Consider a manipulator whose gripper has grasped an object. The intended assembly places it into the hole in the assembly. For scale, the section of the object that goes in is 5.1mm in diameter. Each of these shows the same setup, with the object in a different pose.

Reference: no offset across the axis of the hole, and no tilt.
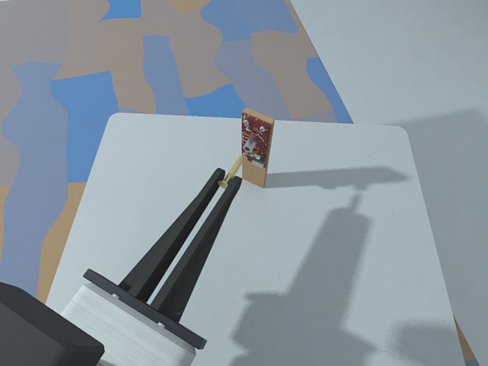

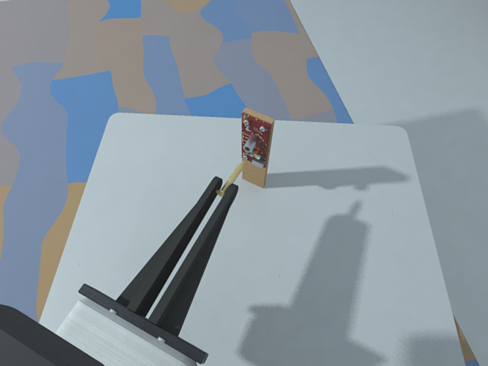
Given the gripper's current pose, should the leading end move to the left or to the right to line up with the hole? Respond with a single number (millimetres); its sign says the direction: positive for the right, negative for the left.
-3.3
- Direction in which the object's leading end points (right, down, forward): [0.51, -0.77, 0.39]
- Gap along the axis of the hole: 10.9 mm

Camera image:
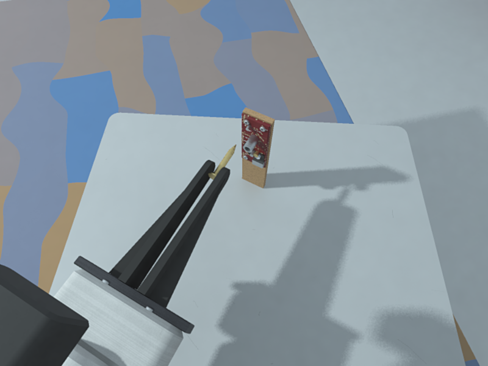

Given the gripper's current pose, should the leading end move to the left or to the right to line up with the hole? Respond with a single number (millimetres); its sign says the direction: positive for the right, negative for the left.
+10.0
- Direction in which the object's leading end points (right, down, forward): [0.49, -0.79, 0.37]
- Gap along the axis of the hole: 0.2 mm

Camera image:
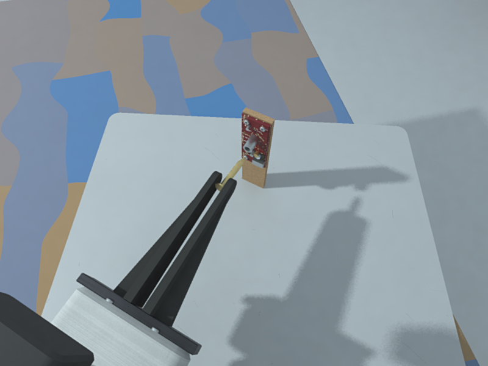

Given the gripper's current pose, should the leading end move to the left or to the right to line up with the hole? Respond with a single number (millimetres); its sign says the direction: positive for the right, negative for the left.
-1.8
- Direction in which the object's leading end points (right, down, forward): [0.53, -0.72, 0.44]
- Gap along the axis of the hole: 7.7 mm

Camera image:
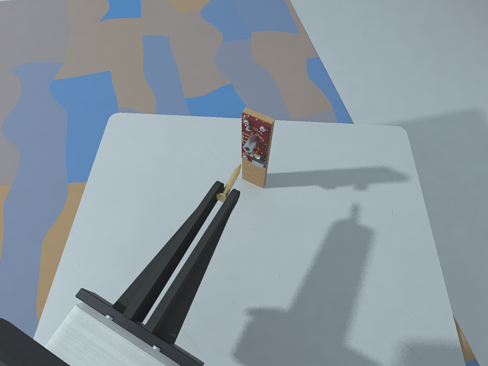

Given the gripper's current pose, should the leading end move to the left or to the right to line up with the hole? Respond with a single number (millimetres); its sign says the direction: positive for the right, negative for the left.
-2.2
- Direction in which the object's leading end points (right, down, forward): [0.40, -0.76, 0.52]
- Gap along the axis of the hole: 15.1 mm

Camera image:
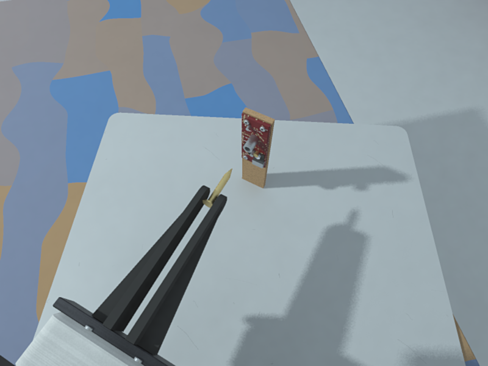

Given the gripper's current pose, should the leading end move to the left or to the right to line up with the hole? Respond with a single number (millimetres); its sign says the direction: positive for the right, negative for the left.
+2.0
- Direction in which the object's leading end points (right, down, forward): [0.47, -0.77, 0.43]
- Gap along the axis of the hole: 24.3 mm

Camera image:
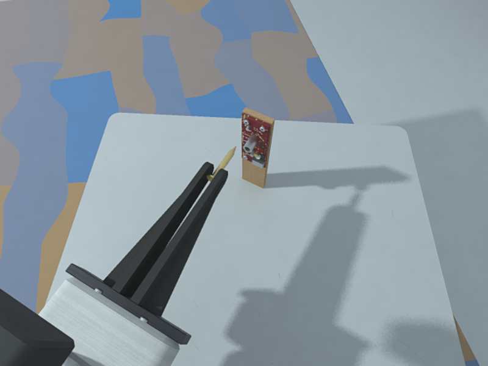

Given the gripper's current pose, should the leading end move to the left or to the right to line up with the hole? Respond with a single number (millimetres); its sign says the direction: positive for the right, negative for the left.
+9.1
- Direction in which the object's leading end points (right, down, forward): [0.50, -0.77, 0.39]
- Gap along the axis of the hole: 6.0 mm

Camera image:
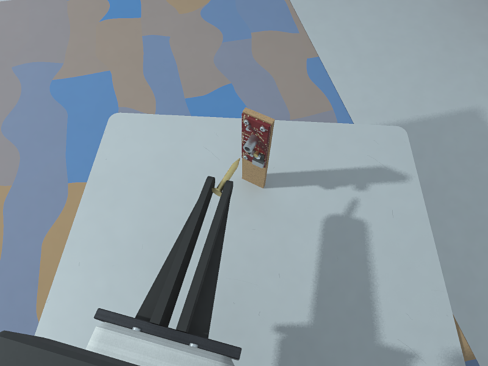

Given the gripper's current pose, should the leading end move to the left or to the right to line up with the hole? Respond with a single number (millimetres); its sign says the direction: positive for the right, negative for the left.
+1.3
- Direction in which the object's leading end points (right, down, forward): [0.49, -0.78, 0.39]
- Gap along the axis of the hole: 11.3 mm
